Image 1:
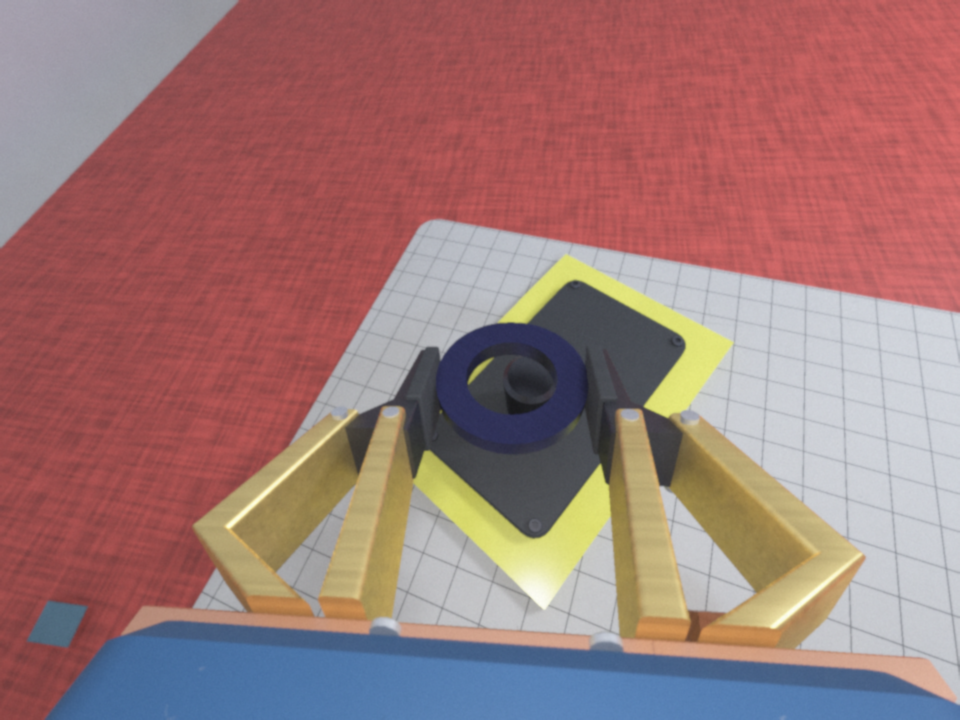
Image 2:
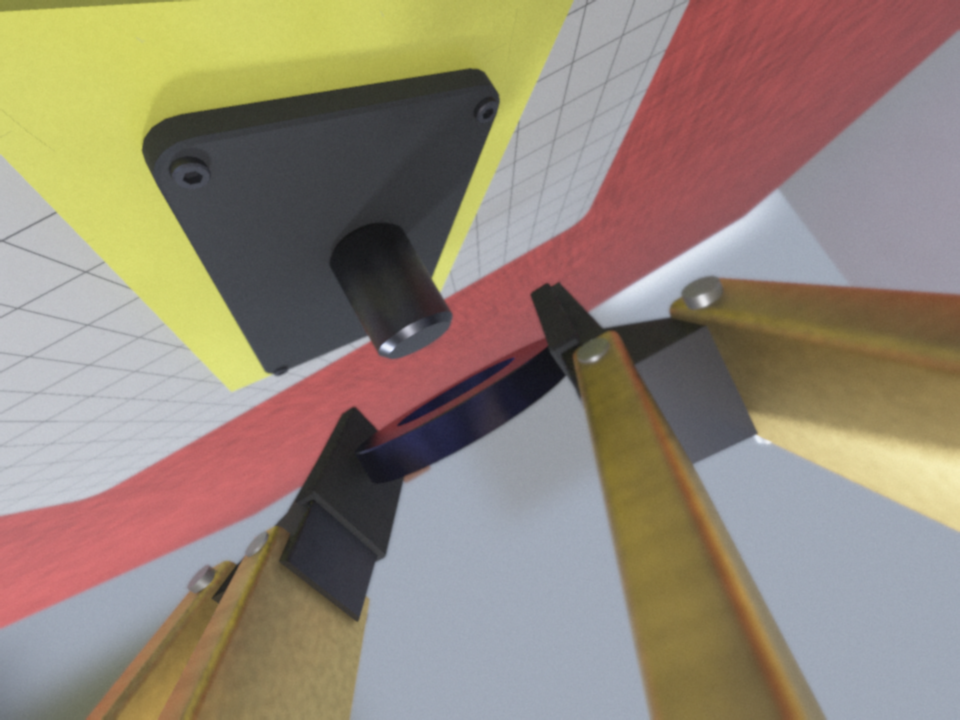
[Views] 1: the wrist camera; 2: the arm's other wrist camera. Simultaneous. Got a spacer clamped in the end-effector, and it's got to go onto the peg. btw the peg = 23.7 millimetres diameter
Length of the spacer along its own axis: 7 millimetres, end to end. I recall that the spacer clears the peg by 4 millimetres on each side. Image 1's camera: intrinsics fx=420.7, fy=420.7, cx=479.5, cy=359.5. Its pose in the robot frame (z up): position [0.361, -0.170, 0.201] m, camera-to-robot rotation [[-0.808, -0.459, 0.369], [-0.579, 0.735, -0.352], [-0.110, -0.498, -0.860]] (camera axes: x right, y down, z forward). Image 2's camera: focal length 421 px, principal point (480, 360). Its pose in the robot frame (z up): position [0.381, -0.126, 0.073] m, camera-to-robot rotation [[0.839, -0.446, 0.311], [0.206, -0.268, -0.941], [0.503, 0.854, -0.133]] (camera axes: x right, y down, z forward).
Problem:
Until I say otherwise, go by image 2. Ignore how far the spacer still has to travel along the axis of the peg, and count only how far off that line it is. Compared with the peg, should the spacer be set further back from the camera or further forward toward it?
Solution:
Further back
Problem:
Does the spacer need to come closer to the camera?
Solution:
No.
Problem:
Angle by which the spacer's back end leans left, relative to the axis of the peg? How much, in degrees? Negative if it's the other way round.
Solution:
0
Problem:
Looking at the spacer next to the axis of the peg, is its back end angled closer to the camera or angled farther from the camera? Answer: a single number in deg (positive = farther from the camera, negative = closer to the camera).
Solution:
11
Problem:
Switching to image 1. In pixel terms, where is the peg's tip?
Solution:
(531, 375)
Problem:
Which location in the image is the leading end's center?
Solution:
(511, 388)
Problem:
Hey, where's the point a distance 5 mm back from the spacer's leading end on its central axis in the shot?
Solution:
(511, 379)
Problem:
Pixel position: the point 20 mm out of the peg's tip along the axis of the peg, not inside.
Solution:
(530, 350)
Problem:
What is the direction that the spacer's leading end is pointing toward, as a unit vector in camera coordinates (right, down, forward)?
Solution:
[0.04, 0.64, 0.77]
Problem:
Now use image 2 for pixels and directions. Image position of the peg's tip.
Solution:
(419, 341)
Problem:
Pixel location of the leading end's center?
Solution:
(456, 390)
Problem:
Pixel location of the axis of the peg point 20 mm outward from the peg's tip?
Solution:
(455, 402)
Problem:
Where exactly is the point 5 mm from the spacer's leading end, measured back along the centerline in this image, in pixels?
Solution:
(466, 408)
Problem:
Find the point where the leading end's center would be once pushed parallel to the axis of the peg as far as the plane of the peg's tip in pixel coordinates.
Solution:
(417, 323)
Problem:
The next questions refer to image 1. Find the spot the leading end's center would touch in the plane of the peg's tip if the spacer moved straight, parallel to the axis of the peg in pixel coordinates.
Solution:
(513, 409)
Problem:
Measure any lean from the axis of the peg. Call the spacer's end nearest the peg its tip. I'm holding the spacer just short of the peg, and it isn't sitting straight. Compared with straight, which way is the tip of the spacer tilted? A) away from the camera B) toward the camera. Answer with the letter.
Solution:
B
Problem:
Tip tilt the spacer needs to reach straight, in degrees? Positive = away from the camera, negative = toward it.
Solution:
+10°
